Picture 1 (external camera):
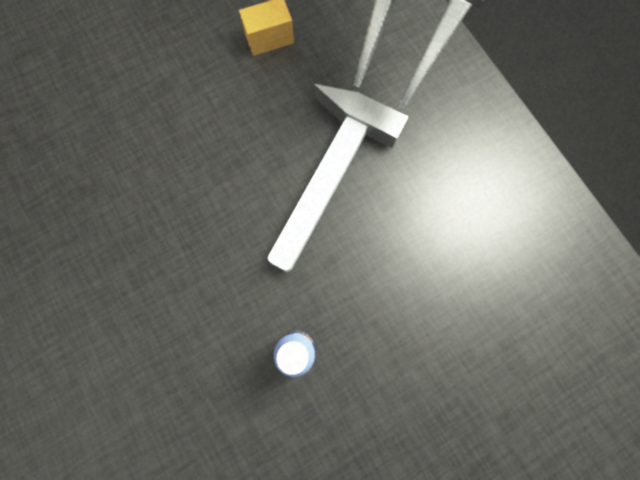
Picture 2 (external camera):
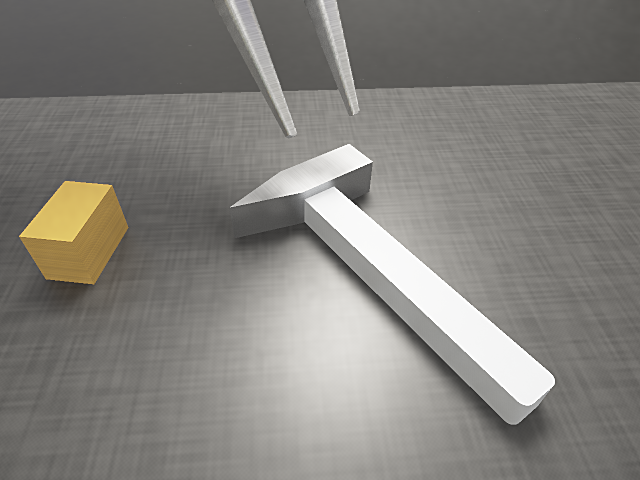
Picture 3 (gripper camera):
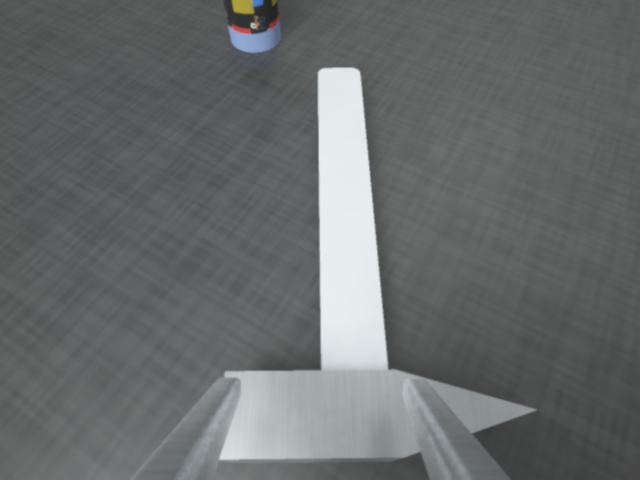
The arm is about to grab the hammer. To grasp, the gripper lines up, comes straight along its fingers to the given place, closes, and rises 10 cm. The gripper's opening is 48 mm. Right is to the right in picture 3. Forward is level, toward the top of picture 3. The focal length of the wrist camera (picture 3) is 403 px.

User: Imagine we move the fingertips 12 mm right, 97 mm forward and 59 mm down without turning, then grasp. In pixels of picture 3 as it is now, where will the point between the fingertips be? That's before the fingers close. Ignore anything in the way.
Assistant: (342, 225)

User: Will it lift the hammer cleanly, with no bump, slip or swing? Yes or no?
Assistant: No

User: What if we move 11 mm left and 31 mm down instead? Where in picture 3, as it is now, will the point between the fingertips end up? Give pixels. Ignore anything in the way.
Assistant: (291, 405)

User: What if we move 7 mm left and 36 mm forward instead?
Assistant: (300, 277)
